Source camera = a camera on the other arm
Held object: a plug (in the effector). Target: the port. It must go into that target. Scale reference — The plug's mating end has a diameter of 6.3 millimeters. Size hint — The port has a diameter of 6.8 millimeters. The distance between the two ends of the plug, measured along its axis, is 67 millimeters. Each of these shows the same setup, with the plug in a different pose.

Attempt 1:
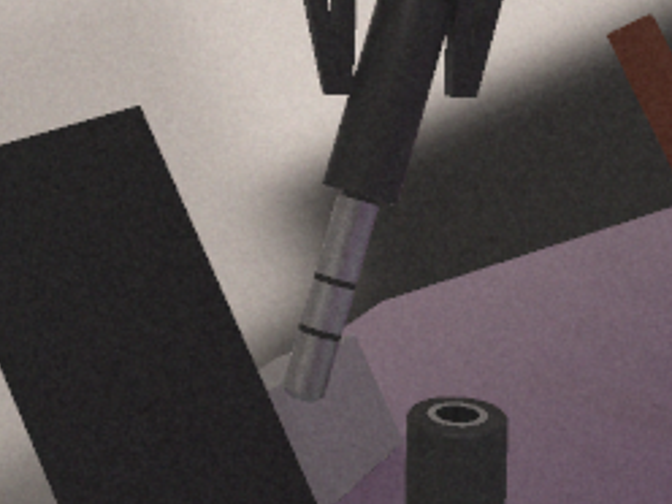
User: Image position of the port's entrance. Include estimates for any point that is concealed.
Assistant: (457,414)

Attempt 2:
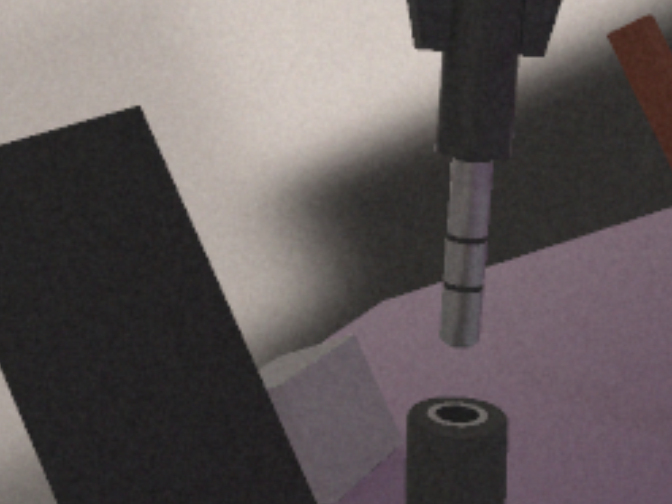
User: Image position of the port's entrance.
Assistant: (457,414)

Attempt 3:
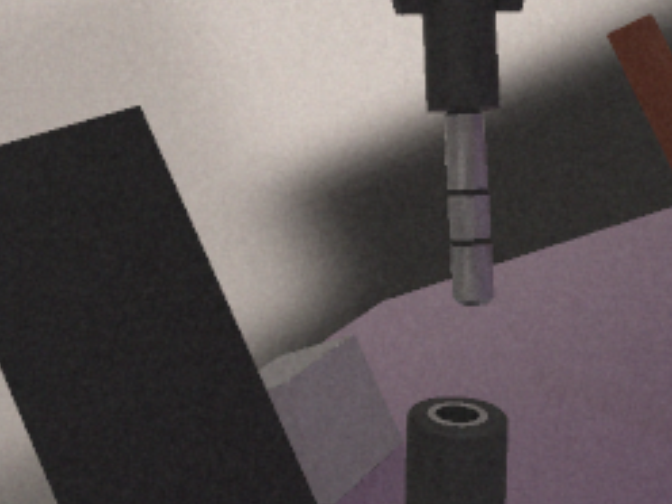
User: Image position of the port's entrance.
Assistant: (457,414)

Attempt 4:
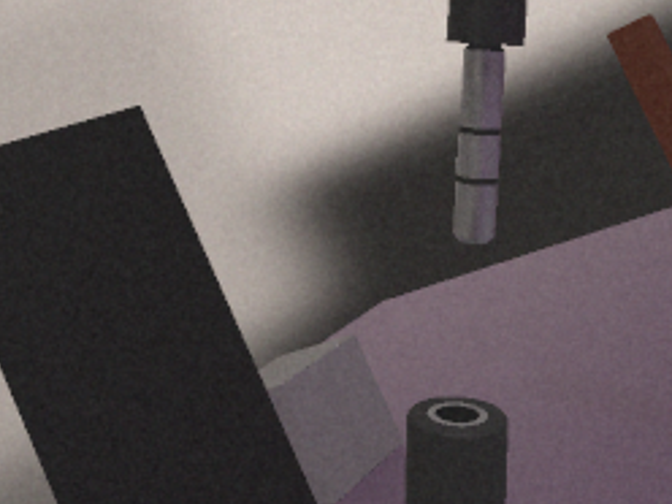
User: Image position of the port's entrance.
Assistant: (457,414)

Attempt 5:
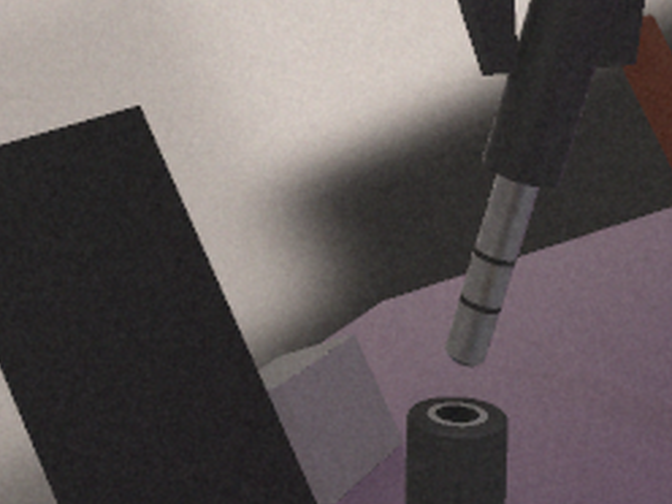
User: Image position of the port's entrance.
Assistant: (457,414)

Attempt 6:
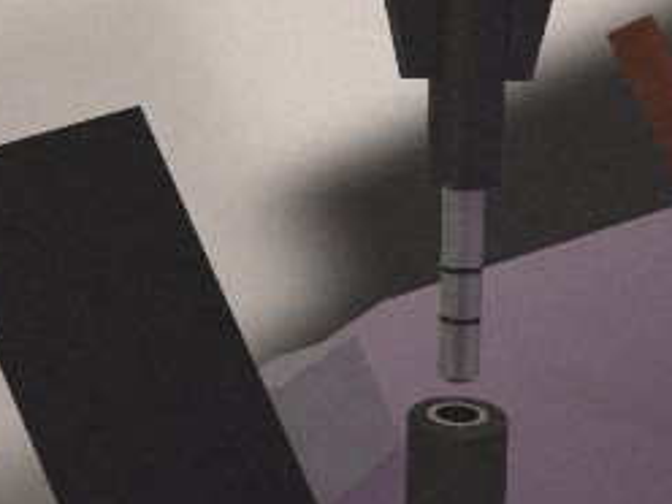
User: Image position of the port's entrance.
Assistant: (457,414)

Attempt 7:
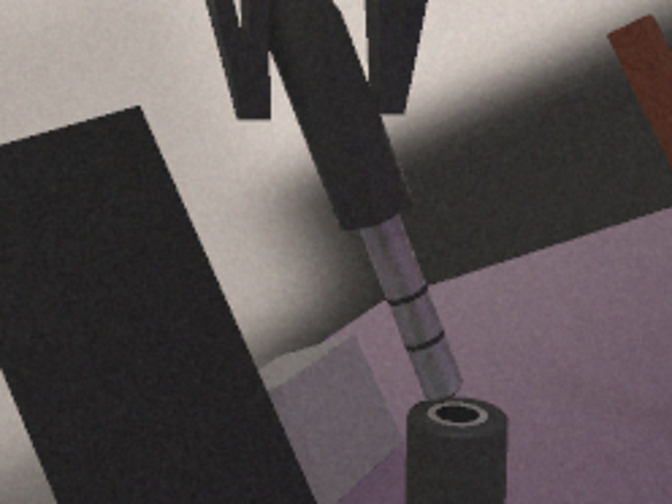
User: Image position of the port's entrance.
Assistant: (457,414)

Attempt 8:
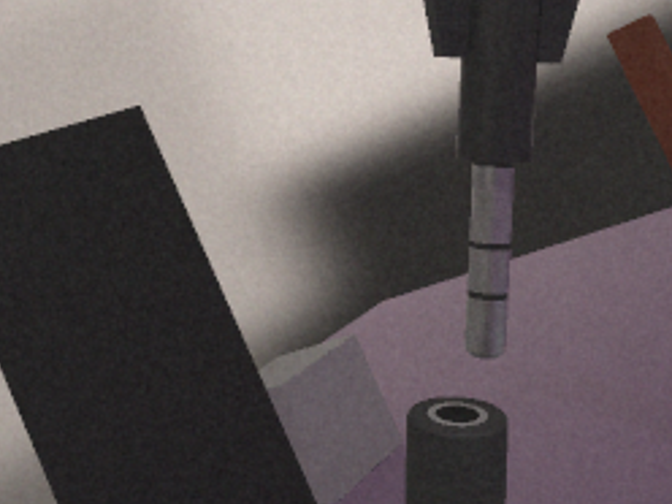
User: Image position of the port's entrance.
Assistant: (457,414)
